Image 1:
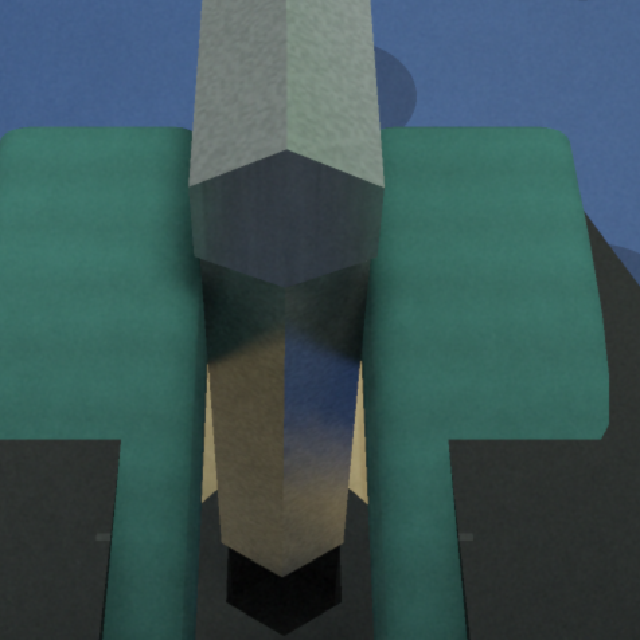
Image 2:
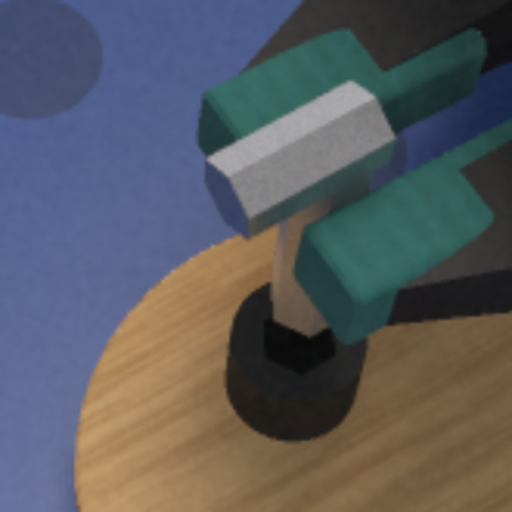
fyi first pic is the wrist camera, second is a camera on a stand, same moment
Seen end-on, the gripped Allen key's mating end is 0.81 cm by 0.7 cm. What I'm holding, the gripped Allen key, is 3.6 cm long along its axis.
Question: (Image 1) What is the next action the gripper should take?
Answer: It's lined up and straight, so slide it straight in.
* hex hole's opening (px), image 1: (283, 569)
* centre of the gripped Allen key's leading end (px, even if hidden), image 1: (282, 513)
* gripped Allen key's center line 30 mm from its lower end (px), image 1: (285, 178)
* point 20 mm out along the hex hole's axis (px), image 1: (283, 411)
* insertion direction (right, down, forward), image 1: [0.00, 0.67, 0.74]
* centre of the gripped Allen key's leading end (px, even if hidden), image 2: (306, 303)
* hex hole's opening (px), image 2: (299, 338)
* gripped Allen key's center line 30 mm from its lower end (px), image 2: (331, 153)
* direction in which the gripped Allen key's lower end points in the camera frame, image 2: [0.02, 0.44, 0.90]
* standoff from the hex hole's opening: 0.83 cm
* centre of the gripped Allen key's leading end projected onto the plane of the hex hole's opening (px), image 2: (300, 338)
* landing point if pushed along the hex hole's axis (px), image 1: (282, 571)
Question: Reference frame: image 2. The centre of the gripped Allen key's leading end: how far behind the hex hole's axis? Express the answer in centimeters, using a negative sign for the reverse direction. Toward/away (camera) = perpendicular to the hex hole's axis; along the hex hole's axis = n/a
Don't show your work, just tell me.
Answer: 0.00
